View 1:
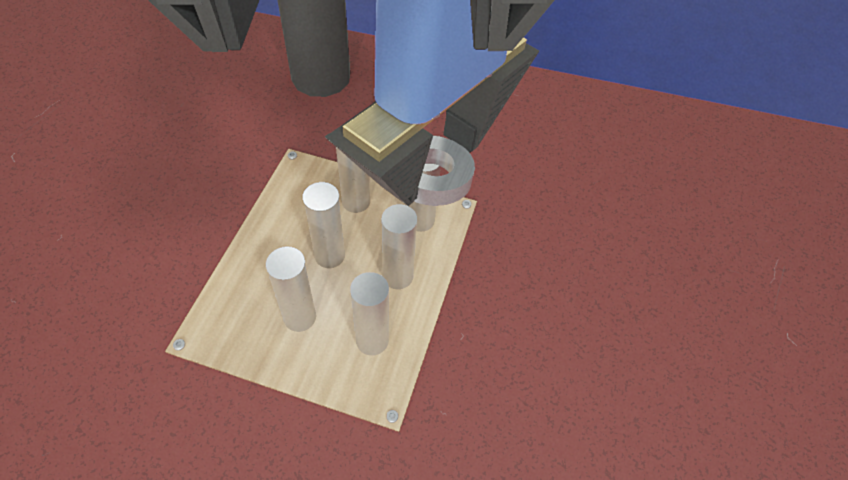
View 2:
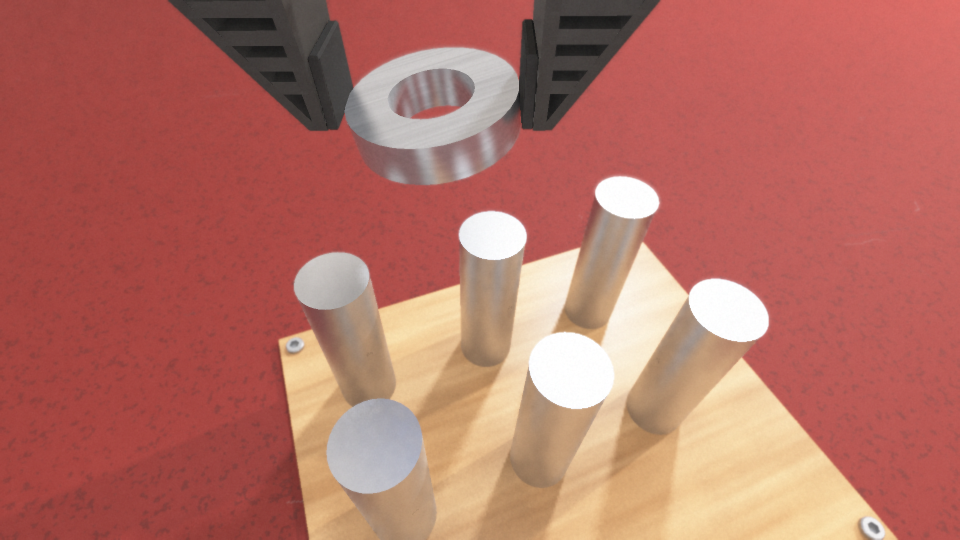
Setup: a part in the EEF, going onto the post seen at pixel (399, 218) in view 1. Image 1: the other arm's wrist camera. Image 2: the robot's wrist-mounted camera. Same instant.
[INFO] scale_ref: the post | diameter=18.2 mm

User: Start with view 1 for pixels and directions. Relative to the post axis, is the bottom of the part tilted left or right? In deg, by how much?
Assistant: 3.2° left

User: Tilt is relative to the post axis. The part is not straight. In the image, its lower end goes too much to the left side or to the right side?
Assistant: left

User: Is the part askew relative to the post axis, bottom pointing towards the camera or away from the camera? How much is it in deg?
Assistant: 7.9° towards

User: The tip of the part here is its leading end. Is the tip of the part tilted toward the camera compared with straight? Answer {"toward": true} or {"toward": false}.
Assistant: {"toward": true}

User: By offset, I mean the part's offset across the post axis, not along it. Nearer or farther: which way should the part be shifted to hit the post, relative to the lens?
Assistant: Nearer

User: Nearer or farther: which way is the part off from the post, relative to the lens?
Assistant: Farther
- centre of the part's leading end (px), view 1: (431, 177)
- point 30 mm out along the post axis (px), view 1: (400, 181)
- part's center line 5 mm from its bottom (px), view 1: (432, 169)
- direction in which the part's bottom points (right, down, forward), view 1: [-0.11, 0.67, 0.74]
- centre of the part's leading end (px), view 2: (439, 129)
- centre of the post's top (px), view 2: (492, 234)
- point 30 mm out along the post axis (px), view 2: (498, 140)
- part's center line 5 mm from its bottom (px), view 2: (435, 111)
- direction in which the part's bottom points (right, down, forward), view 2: [0.12, 0.61, 0.79]
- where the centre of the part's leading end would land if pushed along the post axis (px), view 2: (443, 213)
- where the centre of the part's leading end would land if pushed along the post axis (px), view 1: (428, 210)
